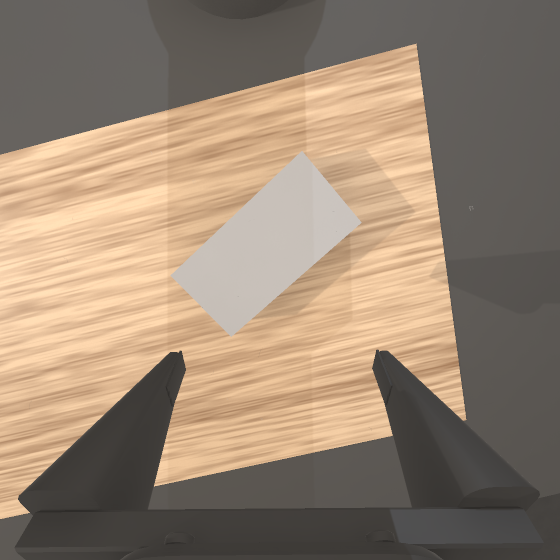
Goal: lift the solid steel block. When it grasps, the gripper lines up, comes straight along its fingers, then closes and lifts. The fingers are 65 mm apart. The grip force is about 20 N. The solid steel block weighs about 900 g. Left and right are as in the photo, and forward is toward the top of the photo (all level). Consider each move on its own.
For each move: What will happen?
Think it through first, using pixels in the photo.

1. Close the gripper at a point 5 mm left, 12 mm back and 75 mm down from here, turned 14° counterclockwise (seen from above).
Open fingertips: (218, 333) and (323, 307)
Their height above the table: 13 mm
Way in: clear.
The fingers overlap it by 9 mm from their tips.
They meet a corner or a slope.
That's too steep for friction to hold.
Answer: It slips out as the fingers close.

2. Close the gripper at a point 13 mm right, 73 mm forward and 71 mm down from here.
Open fingertips: (241, 170) and (364, 170)
Their height above the table: 17 mm
Way in: clear.
The fingers overlap it by 12 mm from their tips.
They meet a corner or a slope.
That's too steep for friction to hold.
Answer: It slips out of the fingers as they lift.

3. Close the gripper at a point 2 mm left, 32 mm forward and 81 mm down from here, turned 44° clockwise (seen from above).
Open fingertips: (234, 207) and (313, 283)
Their height above the table: 6 mm
Way in: clear.
The fingers overlap it by 23 mm from their tips.
Width at the pads: 47 mm
Once gripped, the pads press on it head-on.
Weight: about 900 g
Center of mass: (265, 247)
The pads can hold that.
Answer: It's held firmly, and lifts cleanly.

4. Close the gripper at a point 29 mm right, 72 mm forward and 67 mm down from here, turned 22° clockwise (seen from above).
Open fingertips: (276, 146) and (391, 195)
Their height above the table: 20 mm
Way in: clear.
The fingers overlap it by 8 mm from their tips.
They meet a corner or a slope.
That's too steep for friction to hold.
Answer: It slips out as the fingers close.

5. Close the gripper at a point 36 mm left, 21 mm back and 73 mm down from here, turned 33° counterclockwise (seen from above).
Open fingertips: (174, 363) and (263, 307)
Their height above the table: 15 mm
Way in: a finger hits the solid steel block at (261, 308).
Answer: A finger hits the solid steel block on the way in.
